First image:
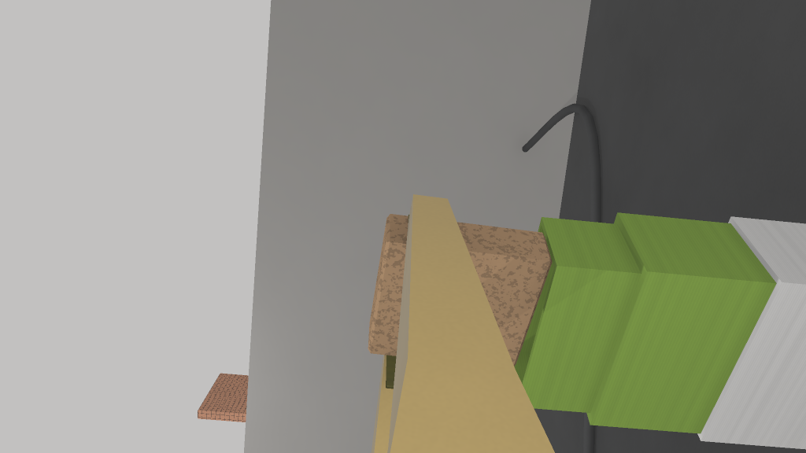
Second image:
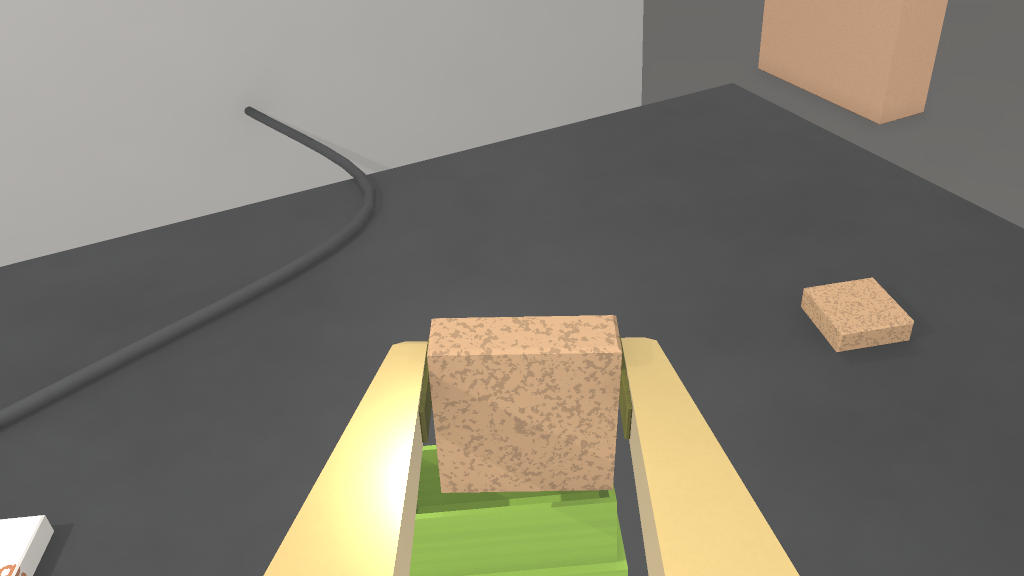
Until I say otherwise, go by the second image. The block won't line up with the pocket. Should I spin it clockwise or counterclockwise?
Spin it 3° counterclockwise.
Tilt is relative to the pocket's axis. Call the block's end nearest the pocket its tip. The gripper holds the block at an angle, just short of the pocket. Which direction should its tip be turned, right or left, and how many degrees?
Right, 3 degrees
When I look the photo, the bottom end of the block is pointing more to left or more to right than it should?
left
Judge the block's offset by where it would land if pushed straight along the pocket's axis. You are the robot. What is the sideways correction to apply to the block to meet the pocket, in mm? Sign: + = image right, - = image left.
-4.4 mm
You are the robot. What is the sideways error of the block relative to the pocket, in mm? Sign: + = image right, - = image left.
+4.4 mm
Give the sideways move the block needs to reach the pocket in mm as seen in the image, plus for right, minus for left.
-4.4 mm
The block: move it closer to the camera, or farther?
Farther
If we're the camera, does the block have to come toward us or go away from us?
away from us
